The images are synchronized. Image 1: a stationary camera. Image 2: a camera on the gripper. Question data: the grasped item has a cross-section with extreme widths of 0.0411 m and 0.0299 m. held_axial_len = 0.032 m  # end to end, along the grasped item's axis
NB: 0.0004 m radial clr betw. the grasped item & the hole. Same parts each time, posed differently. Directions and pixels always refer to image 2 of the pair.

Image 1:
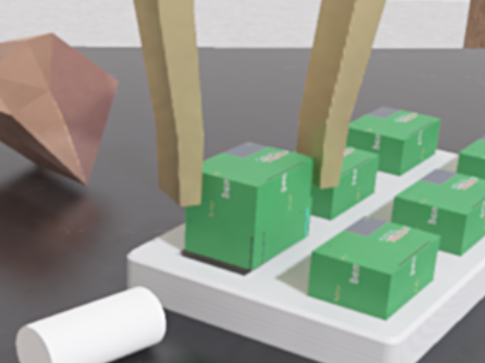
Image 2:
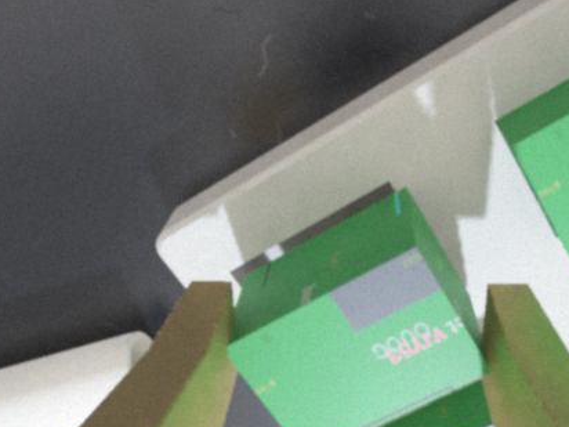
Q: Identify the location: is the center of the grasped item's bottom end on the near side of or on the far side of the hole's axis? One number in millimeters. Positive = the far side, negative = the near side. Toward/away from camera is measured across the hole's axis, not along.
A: 0.2

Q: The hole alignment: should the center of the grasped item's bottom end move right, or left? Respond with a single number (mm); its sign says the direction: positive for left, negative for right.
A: 3.5

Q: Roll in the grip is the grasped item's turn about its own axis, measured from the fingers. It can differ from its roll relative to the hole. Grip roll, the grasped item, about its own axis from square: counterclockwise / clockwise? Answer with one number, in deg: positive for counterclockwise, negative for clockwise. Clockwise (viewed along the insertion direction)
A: 30.8

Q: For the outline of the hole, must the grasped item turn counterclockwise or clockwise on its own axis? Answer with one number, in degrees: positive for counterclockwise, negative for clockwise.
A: 0.8

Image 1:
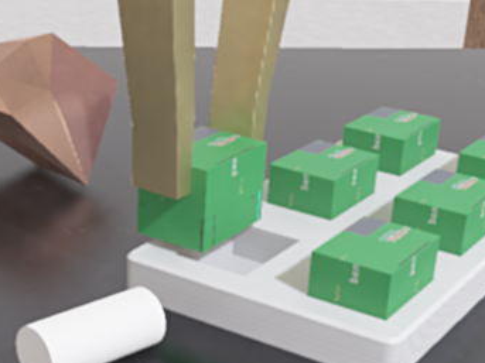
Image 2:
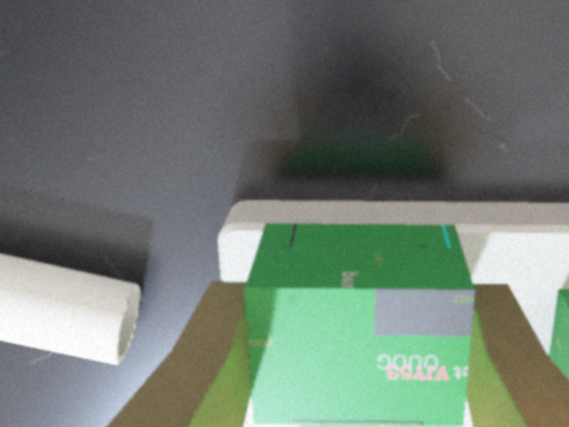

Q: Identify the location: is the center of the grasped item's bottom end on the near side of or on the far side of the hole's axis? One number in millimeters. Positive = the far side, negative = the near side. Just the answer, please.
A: -17.7

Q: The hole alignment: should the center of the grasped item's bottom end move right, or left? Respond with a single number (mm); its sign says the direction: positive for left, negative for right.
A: -0.1

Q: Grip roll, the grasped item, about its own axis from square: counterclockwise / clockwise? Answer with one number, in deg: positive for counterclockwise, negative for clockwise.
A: 0.0

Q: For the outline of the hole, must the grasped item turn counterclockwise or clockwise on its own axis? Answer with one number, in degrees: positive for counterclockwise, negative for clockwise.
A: 0.0

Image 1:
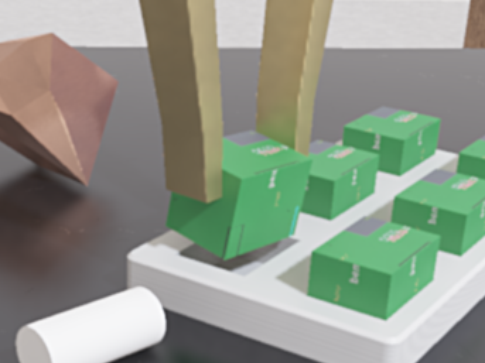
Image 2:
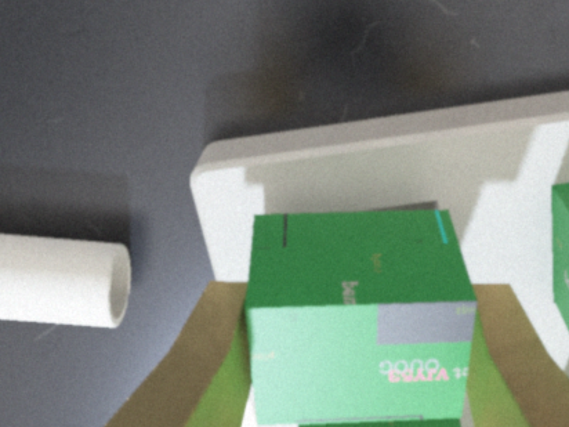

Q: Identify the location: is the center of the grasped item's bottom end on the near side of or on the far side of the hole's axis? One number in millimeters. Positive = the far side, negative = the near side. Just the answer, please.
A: -3.9

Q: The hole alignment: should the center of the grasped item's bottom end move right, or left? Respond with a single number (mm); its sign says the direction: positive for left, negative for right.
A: -0.5

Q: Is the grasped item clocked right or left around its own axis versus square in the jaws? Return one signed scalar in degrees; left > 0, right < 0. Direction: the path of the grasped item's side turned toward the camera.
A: -0.3

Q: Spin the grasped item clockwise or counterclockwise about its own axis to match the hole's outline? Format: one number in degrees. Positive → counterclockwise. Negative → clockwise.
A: 8.5

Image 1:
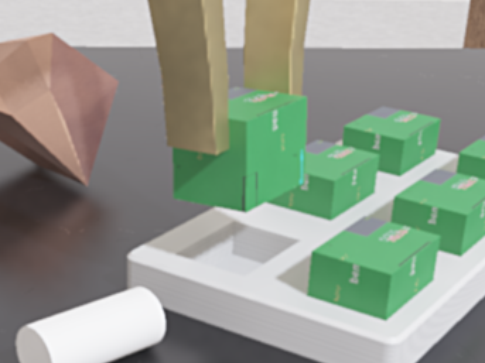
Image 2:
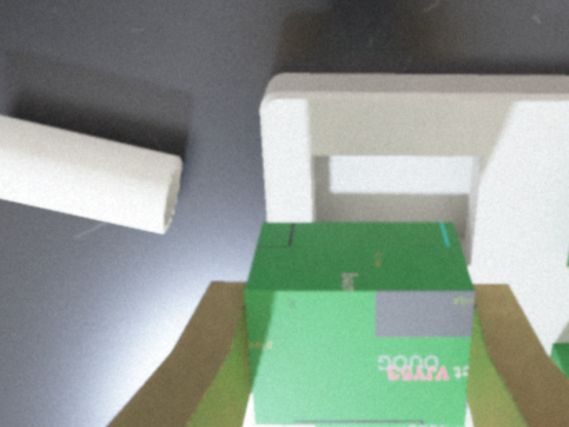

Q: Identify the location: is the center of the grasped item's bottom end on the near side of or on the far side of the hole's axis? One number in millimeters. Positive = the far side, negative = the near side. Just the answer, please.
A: 3.8

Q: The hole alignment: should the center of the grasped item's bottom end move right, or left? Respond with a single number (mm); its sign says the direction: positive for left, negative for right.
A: -9.2

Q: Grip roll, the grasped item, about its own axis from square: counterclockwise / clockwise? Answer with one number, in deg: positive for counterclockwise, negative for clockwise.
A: 0.0

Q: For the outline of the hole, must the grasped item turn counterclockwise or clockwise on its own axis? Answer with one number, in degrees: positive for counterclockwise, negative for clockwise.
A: 0.0

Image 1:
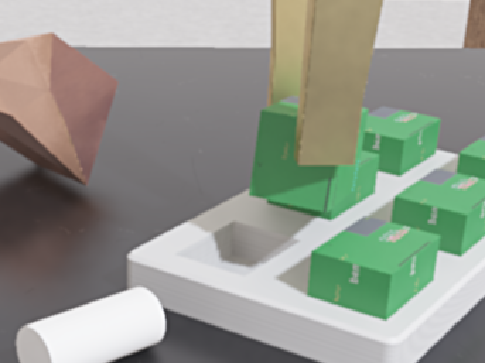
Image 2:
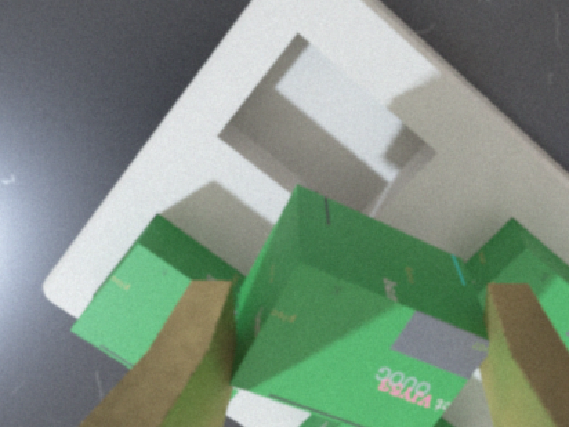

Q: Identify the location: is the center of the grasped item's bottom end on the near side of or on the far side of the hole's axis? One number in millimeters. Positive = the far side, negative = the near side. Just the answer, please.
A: 23.6

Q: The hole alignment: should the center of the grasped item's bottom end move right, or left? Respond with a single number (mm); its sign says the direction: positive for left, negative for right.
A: 7.5

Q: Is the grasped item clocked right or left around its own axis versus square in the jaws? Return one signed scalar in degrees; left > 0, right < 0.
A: -28.3

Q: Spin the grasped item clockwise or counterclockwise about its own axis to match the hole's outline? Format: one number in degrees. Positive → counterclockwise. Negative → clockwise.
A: -11.9
